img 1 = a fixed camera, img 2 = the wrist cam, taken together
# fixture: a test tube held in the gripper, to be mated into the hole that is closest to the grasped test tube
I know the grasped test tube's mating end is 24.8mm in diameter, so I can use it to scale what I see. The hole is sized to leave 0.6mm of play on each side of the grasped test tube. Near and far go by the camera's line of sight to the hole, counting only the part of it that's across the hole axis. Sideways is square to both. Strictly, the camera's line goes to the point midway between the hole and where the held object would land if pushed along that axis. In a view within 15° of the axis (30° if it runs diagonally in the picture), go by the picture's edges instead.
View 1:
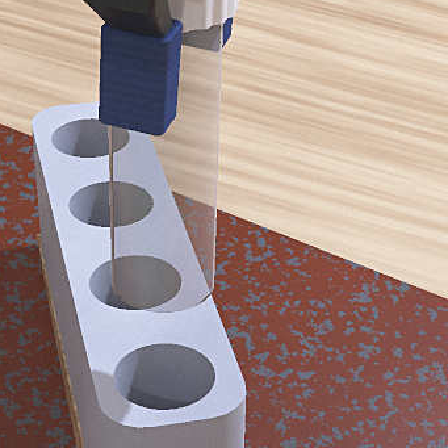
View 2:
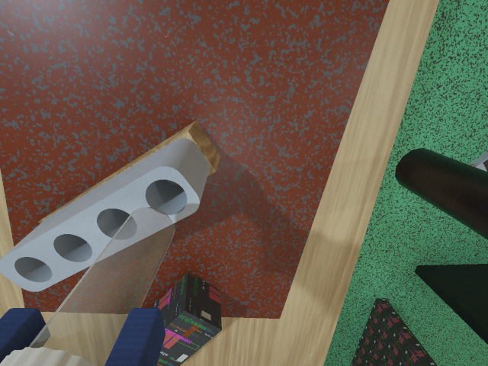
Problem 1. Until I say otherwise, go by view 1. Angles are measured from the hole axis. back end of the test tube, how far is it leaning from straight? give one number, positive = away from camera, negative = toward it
+3°

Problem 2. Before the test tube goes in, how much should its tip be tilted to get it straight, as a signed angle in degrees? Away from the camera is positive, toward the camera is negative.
+3°

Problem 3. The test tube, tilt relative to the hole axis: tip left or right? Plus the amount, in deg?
Left, 1°

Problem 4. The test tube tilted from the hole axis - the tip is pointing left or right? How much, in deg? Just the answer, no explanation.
Left, 1°
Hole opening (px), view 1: (164, 375)
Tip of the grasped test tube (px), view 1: (162, 286)
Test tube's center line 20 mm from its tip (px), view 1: (163, 215)
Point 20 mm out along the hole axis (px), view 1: (163, 313)
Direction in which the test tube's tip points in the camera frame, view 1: [-0.02, 0.83, 0.55]
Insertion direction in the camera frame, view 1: [0.00, 0.80, 0.60]
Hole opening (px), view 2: (166, 197)
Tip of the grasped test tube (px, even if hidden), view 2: (152, 225)
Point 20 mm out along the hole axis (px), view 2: (156, 216)
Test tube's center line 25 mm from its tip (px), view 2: (131, 260)
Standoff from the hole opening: 28.2 mm
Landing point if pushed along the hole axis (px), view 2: (166, 198)
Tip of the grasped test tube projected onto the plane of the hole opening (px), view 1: (164, 375)

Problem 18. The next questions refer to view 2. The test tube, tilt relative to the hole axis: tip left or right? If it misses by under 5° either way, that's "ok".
ok

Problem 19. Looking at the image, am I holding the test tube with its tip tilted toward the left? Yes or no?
No

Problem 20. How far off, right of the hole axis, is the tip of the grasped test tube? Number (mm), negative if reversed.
0.0
